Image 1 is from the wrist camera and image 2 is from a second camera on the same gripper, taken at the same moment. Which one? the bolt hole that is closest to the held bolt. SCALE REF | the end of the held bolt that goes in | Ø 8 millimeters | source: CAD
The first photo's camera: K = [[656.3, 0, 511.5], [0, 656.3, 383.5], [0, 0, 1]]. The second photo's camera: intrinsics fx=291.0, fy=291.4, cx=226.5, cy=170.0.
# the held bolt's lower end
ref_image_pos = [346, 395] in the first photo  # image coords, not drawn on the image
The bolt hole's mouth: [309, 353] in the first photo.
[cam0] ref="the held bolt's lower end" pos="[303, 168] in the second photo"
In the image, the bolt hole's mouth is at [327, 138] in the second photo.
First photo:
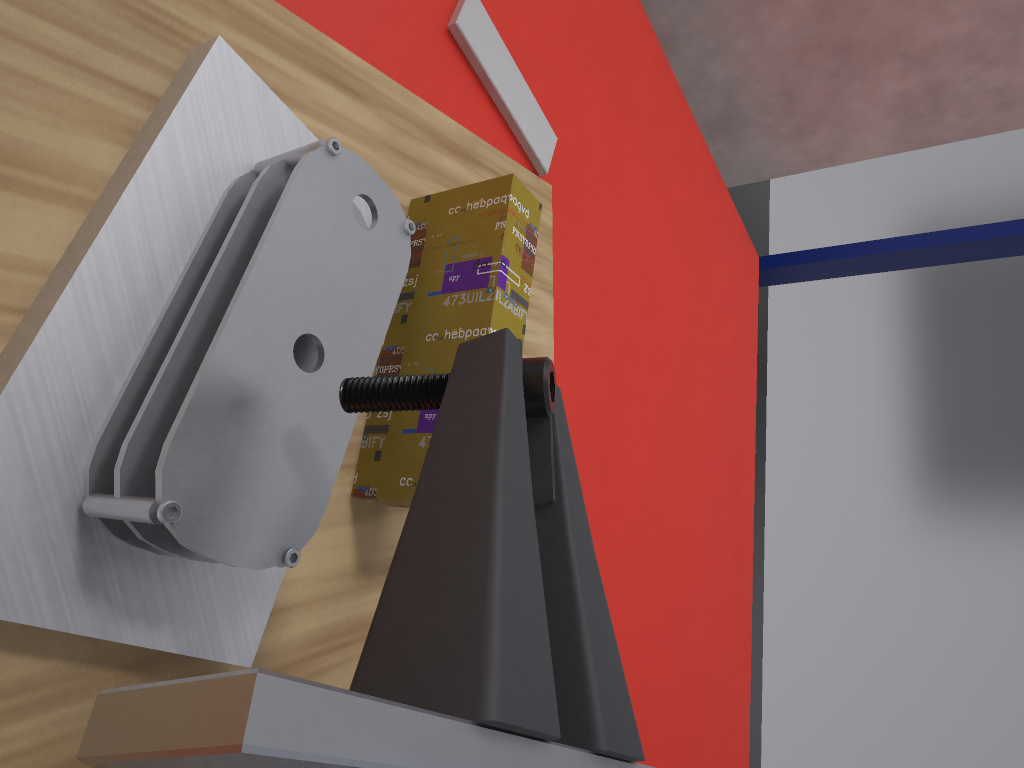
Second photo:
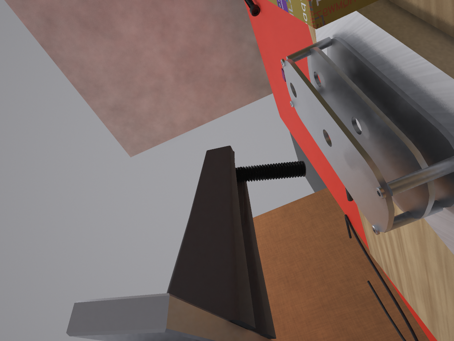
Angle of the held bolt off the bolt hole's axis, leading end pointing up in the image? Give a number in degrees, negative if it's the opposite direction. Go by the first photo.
2
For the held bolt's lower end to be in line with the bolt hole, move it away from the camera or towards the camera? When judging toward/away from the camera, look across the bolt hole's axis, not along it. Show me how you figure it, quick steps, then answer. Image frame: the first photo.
The first photo: leading end at [346, 395], bolt hole at [309, 353]
The second photo: leading end at [303, 168], bolt hole at [327, 138]
Let g be the gap along the axis, d the offset away from the first photo's camera, and s the offset downward in the first photo
s ≈ 10.4 mm
In the first photo it looks 6.7 mm out along the axis: 0.66 g + 0.75 d - 0.04 s = 6.7
In the second photo it looks 15.2 mm out along the axis: 0.97 g - 0.08 d - 0.23 s = 15.2
Solving: g = 17.6 mm, d = -6.0 mm
So: Away
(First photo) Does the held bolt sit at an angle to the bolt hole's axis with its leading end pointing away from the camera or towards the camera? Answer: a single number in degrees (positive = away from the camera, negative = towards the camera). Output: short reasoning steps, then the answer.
Leading end at [346, 395]
30 mm back along its center line: [478, 389]
If it were straight, that would be at [456, 389]
The difference has a component of 28.7 px away from the camera
At about 2.9 px/mm, that's 28.7 / 2.9 = 9.9 mm
Its tail end leans asin(9.9 / 30) = 19° that way, so its leading end points towards the camera
So: -19
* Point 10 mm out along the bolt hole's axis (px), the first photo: [338, 350]
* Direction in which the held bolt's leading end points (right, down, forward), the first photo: [-0.97, 0.04, 0.22]
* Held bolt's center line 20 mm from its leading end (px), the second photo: [262, 172]
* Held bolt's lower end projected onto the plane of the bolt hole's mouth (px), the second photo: [338, 154]
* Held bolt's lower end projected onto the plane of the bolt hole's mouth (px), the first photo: [293, 398]
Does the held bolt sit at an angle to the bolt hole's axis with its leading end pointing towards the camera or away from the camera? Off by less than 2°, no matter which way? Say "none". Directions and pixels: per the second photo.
Away
